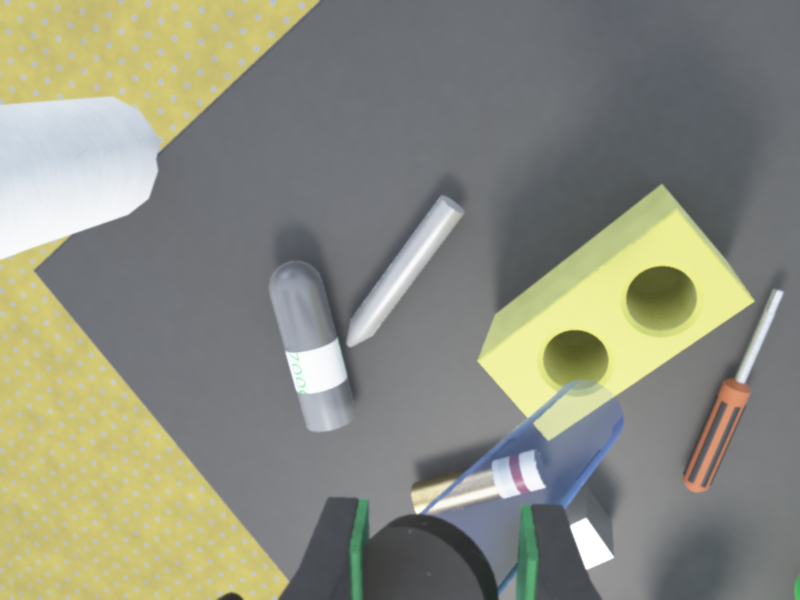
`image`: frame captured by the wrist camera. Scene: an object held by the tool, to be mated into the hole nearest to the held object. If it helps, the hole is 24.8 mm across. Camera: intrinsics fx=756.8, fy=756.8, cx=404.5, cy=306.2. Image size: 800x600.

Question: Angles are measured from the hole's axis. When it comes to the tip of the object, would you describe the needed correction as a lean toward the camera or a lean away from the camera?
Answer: Toward

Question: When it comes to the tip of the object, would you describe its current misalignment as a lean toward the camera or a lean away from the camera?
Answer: Away

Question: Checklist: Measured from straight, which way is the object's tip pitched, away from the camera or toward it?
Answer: The tip is pitched 6° away from the camera.

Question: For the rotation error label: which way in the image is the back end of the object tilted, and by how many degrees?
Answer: Left, 16°

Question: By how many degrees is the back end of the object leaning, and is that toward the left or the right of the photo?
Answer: 16°, toward the left.

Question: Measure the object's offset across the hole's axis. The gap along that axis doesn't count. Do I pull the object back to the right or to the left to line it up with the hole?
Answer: left

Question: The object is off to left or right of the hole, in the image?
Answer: Right

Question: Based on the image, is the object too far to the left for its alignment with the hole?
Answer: No
